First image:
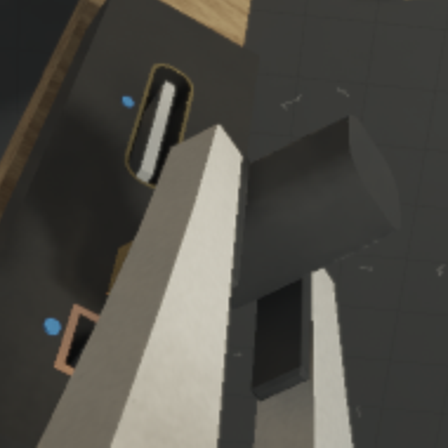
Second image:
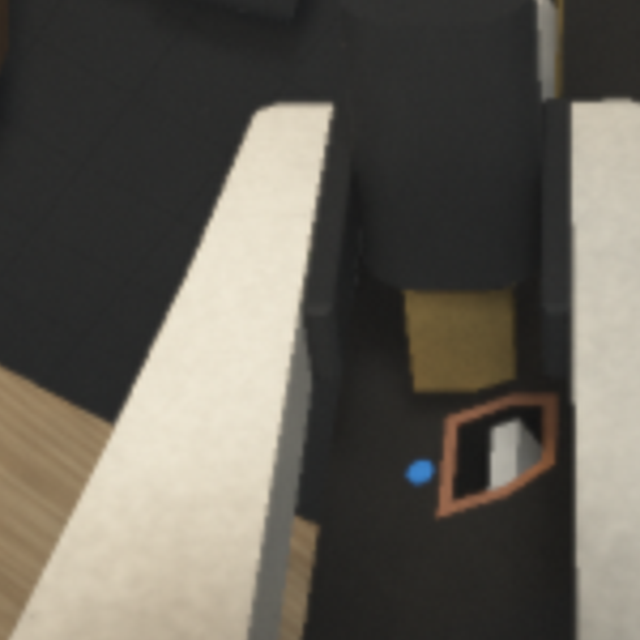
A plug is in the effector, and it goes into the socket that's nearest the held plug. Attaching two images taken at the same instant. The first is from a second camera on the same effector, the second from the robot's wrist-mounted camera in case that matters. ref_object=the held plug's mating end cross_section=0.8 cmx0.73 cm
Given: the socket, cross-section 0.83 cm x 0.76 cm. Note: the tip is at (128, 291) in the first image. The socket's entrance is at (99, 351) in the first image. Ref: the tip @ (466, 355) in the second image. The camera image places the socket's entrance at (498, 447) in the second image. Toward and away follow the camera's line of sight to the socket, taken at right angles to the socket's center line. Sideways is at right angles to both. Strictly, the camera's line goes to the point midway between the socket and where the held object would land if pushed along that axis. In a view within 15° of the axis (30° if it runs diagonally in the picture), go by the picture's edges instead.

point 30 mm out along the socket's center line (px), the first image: (229, 174)
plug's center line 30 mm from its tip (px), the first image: (339, 188)
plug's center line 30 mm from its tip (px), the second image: (441, 30)
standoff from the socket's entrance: 5.2 mm
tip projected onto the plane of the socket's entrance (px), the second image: (501, 397)
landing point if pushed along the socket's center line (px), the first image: (108, 319)

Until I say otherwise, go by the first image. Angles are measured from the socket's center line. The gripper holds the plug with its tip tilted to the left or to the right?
The tip is tilted to the left.

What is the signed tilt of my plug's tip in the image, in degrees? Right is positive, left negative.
-26°

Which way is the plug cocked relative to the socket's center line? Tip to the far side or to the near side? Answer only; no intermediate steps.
near side

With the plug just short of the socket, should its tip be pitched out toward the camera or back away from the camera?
Back away from the camera

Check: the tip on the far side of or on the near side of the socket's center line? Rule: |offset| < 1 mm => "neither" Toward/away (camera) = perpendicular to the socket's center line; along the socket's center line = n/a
far side

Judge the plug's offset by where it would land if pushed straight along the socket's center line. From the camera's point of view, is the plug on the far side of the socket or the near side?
The far side
